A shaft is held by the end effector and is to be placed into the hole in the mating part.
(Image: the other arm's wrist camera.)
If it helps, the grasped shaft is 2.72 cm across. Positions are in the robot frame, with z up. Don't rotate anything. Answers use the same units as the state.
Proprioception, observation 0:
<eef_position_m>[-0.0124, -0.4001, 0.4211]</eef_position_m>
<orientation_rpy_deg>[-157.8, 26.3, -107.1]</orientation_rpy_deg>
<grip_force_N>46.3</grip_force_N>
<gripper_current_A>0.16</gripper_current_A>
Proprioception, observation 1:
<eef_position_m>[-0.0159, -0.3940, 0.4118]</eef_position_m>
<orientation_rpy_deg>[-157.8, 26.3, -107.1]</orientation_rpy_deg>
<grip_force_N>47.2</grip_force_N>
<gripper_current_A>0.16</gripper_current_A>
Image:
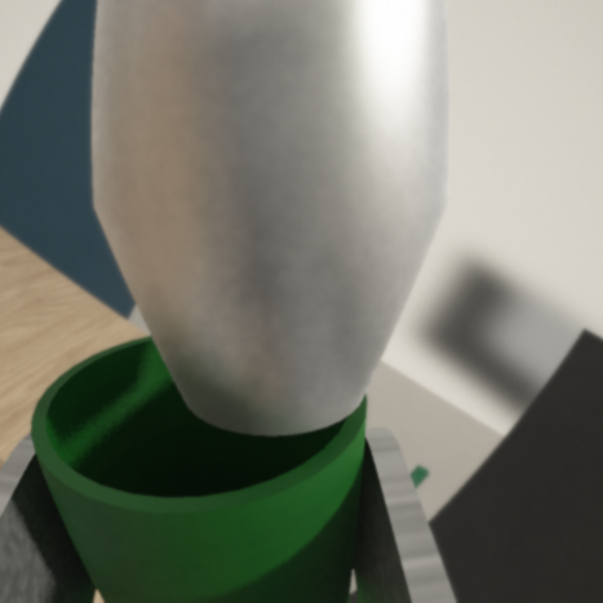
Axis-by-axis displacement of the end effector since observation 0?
[-0.0035, 0.0061, -0.0093]
